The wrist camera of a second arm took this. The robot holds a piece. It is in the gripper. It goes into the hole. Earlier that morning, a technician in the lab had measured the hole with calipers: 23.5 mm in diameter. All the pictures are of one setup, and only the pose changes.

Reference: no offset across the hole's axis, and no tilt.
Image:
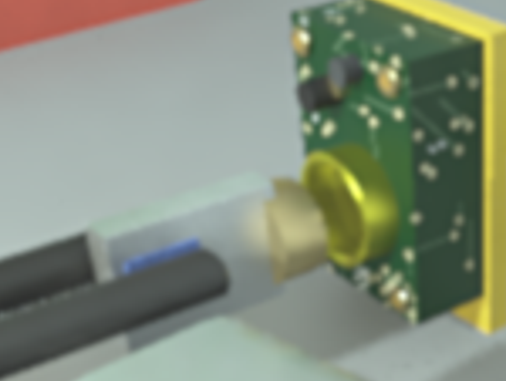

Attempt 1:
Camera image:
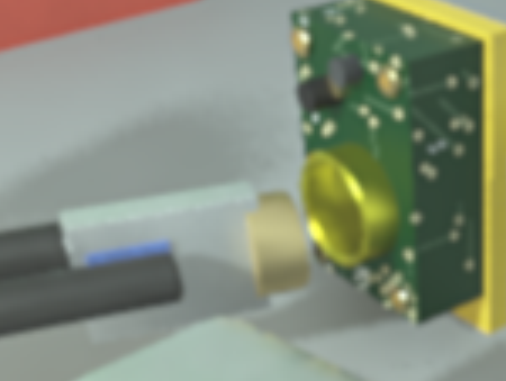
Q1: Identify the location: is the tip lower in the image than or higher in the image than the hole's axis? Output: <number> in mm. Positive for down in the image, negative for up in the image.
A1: 3.1
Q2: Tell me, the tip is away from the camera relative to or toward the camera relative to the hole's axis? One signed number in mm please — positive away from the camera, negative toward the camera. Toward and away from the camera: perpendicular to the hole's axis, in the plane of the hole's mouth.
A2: -5.0
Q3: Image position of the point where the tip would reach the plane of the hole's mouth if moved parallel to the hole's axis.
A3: (346, 220)

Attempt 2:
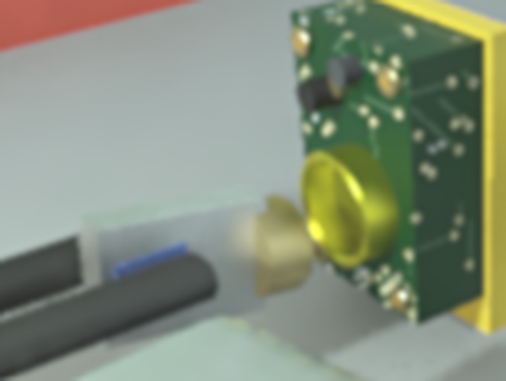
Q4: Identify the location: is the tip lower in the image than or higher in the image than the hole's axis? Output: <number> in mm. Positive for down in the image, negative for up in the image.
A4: 3.1
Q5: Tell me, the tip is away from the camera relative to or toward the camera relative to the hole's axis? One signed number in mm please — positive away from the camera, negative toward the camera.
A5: 6.4
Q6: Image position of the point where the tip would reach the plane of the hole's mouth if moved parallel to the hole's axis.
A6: (324, 228)

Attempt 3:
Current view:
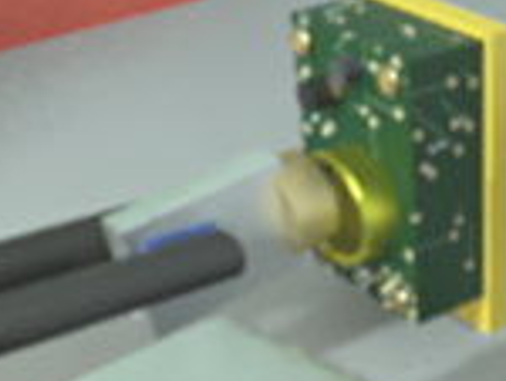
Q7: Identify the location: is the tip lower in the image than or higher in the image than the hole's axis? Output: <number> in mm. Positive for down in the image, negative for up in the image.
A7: -5.8
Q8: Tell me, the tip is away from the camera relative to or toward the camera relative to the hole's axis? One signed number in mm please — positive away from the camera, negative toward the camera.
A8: 0.9
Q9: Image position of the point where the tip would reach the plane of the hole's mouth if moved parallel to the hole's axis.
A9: (321, 189)

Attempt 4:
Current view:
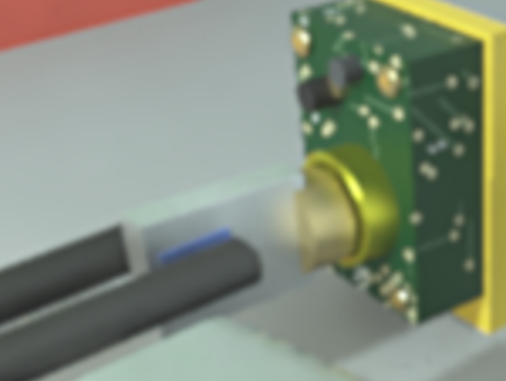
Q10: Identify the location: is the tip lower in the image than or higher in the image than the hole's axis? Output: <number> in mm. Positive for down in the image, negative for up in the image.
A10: 0.0
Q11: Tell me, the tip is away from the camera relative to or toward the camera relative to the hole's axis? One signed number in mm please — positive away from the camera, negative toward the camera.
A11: 0.0
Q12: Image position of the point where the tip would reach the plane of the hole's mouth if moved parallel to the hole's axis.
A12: (331, 211)

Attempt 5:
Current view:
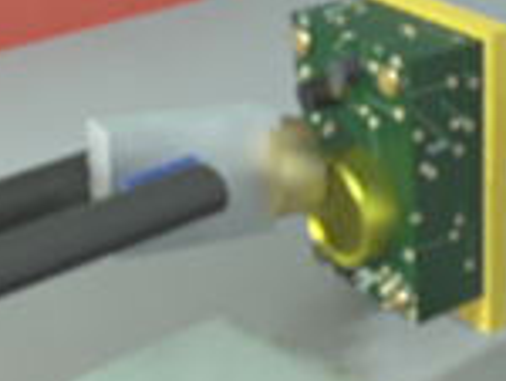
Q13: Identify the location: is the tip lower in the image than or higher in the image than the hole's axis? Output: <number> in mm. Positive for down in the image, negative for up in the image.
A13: -12.9
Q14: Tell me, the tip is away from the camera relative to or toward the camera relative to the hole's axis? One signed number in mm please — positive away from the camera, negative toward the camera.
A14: -0.2
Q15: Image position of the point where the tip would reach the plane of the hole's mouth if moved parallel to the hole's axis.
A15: (313, 159)

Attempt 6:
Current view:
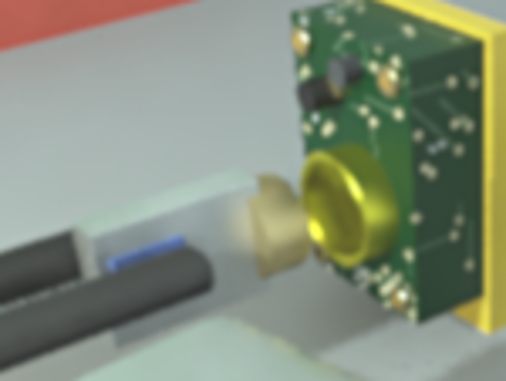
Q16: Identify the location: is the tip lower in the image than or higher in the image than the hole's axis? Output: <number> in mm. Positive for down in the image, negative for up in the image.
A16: -2.1
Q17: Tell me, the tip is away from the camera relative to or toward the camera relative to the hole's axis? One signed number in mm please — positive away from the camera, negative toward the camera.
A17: 4.8
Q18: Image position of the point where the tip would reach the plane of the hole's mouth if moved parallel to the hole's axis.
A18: (319, 206)

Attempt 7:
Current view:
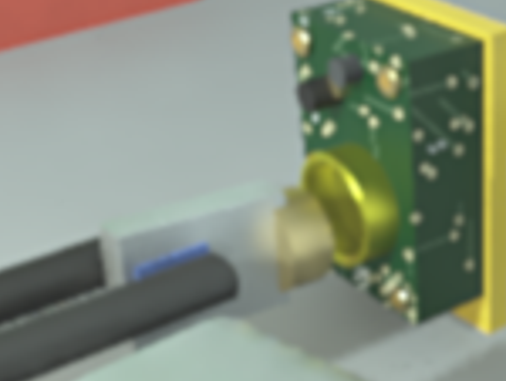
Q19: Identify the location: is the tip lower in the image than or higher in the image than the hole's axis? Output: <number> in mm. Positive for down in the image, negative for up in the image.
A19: 2.7
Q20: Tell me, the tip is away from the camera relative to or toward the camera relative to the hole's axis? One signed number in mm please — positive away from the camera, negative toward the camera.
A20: 2.4
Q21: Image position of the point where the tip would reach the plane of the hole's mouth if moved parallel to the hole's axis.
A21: (331, 224)
